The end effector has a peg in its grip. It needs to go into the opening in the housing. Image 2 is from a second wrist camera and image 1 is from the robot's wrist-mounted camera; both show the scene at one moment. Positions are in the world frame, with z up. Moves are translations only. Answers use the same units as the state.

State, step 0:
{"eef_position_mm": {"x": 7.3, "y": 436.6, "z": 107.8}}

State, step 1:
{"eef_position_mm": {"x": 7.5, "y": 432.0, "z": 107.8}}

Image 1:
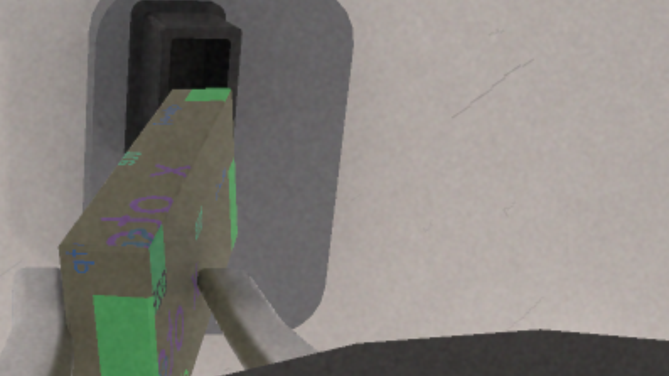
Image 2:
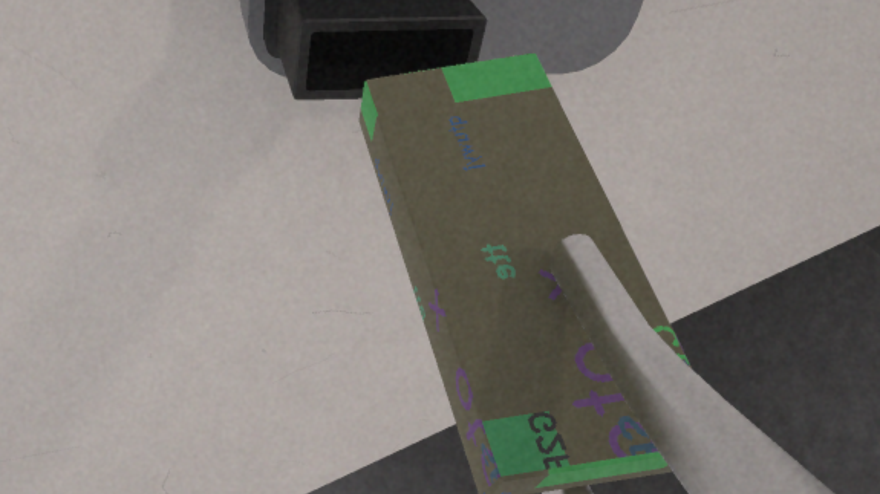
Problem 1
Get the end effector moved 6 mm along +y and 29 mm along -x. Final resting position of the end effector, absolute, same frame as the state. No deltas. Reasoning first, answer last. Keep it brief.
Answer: Now at {"x": 7.5, "y": 432.0, "z": 107.8}
Move by {"x": -29.0, "y": 6.0, "z": 0.0}
x: 7.5 - 29.0 = -21.5
y: 432.0 + 6.0 = 438.0
z: 107.8 + 0.0 = 107.8
So: {"x": -21.5, "y": 438.0, "z": 107.8}
